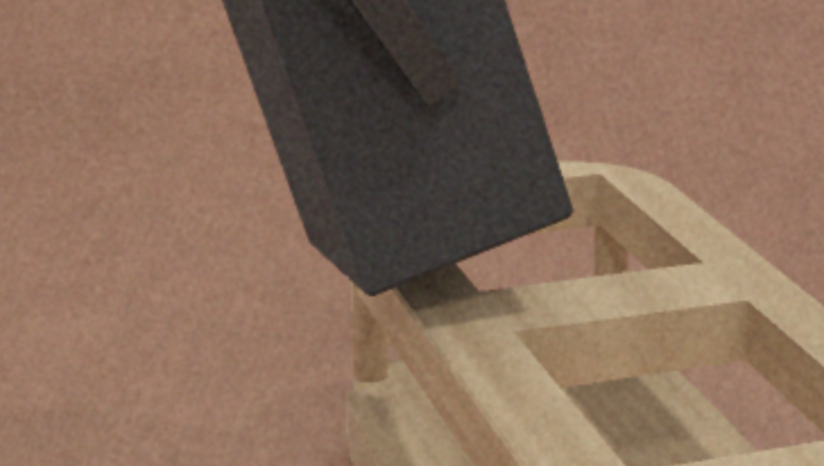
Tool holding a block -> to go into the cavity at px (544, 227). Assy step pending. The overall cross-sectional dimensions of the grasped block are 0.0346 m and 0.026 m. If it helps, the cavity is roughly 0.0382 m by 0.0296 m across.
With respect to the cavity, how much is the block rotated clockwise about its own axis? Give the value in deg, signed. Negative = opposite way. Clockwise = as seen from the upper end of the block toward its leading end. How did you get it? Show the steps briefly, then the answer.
Across its leading end, its midline runs from (343, 270) to (528, 197)
Matched to the cavity, that would run from (343, 270) to (528, 197)
So it's rolled about 0°
=> 0

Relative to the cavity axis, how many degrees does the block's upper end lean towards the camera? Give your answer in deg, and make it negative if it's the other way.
-5

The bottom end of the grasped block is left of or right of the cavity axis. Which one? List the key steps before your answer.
Leading end at (436, 233), cavity at (544, 227)
Gap along the axis ≈ 6.1 mm
Pushed straight in, it lands at (437, 279)
Its miss has a component of 107.5 px left
Scale that way ≈ 7.83 px/mm
Offset = 107.5 / 7.83 = 13.7 mm
=> Left

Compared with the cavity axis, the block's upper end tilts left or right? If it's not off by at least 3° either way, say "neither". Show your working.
Leading end at (436, 233)
20 mm back along its center line: (384, 80)
If it were straight, that would be at (434, 75)
The difference has a component of 50.3 px left
At about 8.38 px/mm, that's 50.3 / 8.38 = 6.0 mm
Its upper end leans asin(6.0 / 20) = 17° that way, so its leading end points right
=> Left

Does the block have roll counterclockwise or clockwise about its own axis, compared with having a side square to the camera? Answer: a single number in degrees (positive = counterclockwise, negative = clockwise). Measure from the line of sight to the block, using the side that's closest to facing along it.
10

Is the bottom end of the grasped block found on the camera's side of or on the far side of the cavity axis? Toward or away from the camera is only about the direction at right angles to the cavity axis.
Camera's side

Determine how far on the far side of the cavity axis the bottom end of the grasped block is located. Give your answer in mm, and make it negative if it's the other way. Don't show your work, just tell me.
-18.4

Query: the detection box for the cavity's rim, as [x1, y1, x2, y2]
[399, 173, 703, 291]

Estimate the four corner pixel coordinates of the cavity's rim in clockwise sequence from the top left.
(399, 195), (600, 173), (703, 262), (479, 291)

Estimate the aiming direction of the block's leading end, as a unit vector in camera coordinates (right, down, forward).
[0.29, 0.93, 0.23]

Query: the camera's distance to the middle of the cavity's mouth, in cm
26.9 cm

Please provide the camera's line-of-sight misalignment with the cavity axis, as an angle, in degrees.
70°

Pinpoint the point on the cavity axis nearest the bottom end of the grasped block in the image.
(544, 184)

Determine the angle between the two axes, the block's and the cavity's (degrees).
18°
